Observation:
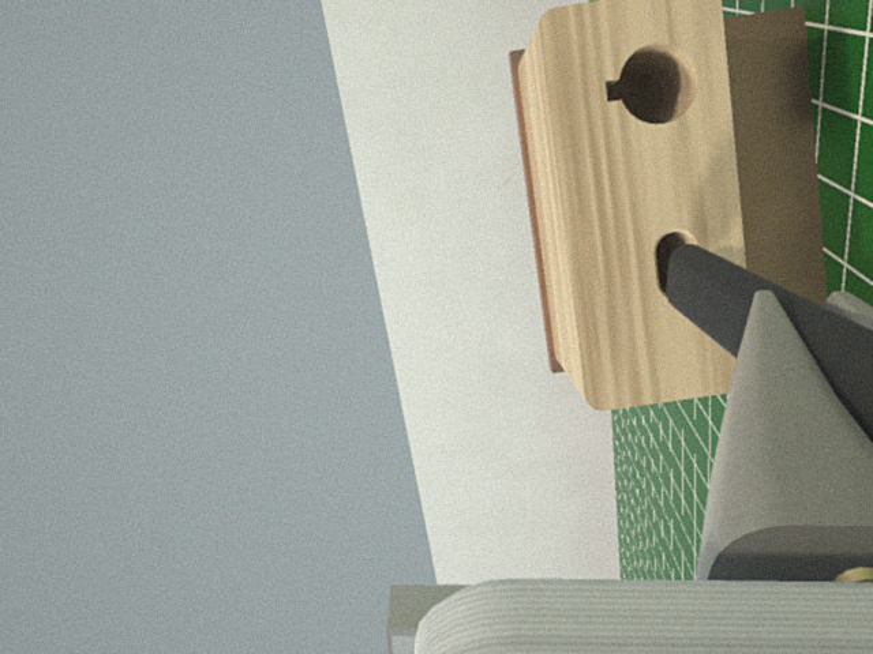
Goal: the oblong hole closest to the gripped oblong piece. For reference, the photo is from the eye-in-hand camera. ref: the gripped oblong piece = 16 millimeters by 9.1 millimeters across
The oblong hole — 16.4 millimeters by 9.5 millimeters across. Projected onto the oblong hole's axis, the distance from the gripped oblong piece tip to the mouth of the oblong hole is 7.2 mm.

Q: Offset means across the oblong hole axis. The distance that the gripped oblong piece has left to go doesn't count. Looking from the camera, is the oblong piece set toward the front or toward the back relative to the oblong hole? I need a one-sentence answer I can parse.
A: It is set toward the back.
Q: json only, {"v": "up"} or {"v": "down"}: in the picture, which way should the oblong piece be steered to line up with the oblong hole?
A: {"v": "up"}
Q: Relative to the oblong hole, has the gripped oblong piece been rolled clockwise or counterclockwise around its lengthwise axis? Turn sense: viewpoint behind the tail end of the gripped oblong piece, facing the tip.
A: Clockwise
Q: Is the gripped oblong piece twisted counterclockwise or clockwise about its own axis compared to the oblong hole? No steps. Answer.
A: Clockwise
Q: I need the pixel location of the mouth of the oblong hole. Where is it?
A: [677, 265]
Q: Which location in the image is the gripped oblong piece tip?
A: [686, 277]
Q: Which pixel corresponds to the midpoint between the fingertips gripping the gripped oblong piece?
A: [787, 331]
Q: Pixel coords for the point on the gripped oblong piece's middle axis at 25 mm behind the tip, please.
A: [724, 301]
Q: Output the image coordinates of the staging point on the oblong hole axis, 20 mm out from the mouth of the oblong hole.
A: [705, 272]
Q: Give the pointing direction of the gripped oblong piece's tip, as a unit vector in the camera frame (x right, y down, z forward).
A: [0.01, -0.24, 0.97]
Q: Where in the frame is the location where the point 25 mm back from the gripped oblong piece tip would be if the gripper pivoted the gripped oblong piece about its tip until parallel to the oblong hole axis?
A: [725, 289]
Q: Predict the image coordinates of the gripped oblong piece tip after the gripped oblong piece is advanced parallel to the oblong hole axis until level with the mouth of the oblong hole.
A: [677, 274]
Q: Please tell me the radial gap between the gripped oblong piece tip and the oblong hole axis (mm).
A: 2
